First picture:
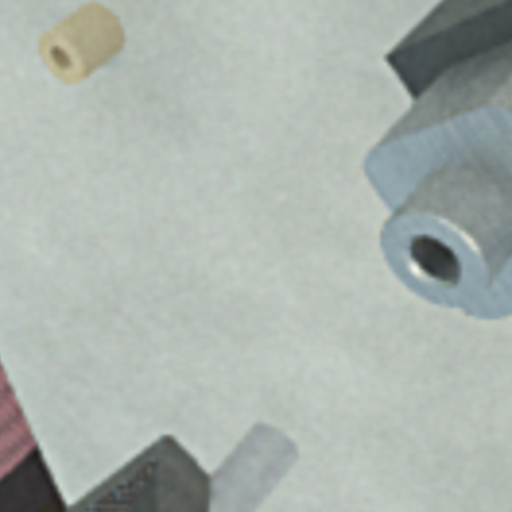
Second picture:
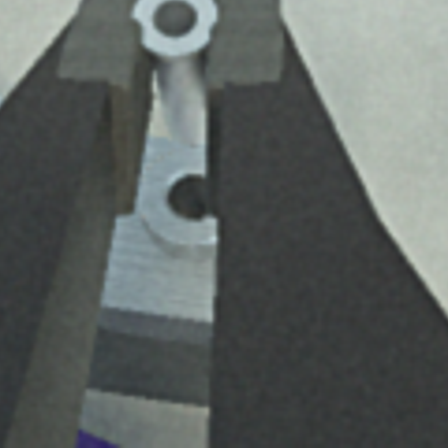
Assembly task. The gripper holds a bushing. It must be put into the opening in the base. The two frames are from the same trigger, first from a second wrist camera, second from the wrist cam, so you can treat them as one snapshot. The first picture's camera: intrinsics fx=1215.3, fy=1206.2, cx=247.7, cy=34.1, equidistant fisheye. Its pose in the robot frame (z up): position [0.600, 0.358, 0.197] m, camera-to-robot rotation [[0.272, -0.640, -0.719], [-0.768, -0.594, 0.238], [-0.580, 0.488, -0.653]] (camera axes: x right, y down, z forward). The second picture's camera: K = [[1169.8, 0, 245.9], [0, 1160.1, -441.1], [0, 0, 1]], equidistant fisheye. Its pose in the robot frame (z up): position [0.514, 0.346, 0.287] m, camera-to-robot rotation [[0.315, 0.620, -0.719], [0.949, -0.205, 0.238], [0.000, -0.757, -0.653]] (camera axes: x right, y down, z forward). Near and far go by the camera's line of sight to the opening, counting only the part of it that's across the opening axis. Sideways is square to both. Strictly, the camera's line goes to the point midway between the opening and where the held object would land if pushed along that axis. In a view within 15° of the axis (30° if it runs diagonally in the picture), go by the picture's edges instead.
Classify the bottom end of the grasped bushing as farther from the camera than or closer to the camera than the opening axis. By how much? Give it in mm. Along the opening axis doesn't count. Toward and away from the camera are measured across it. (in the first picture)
Closer, 2.6 mm

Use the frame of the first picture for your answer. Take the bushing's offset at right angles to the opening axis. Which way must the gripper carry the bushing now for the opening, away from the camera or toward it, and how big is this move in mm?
Away from the camera, 2.6 mm.
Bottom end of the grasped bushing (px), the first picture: (275, 442)
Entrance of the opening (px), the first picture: (432, 261)
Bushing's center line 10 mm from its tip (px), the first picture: (233, 492)
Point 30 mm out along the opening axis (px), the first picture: (332, 383)
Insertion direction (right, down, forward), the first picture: [0.58, -0.49, 0.65]
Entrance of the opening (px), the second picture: (192, 194)
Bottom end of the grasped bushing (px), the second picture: (191, 121)
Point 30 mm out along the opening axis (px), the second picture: (185, 140)
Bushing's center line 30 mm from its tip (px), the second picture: (177, 32)
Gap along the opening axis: 44.9 mm
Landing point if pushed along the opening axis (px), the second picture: (200, 206)
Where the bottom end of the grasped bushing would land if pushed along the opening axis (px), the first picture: (434, 250)
